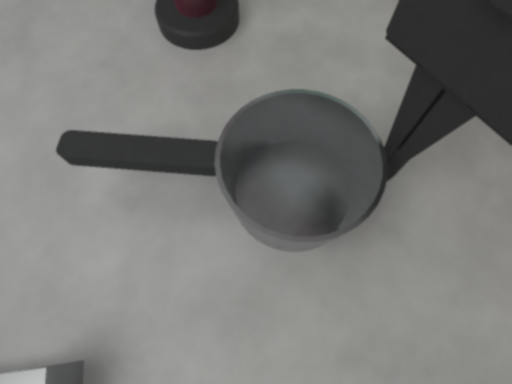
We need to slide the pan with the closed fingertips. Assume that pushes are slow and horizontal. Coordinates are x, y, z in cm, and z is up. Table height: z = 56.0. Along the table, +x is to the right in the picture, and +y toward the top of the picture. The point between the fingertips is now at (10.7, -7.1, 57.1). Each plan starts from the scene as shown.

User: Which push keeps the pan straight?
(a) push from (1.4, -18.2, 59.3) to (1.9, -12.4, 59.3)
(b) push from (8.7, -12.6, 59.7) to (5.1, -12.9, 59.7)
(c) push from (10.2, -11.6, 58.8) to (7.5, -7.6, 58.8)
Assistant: (a)
